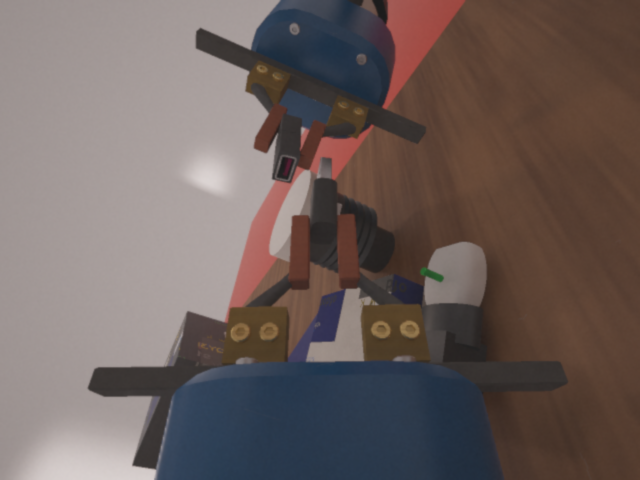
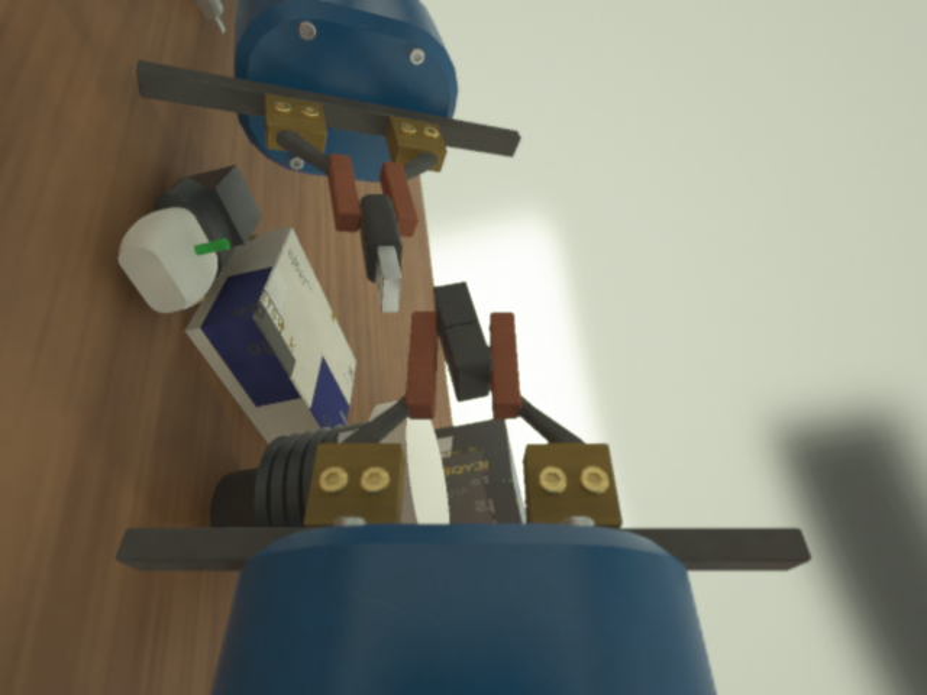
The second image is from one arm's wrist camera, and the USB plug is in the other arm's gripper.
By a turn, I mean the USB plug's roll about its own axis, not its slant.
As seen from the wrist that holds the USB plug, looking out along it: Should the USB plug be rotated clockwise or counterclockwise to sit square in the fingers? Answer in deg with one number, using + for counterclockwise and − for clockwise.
8
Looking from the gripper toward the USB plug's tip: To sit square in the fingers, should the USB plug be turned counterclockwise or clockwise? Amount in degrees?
8° counterclockwise
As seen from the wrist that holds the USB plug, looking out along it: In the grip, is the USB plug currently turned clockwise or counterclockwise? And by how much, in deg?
8° clockwise
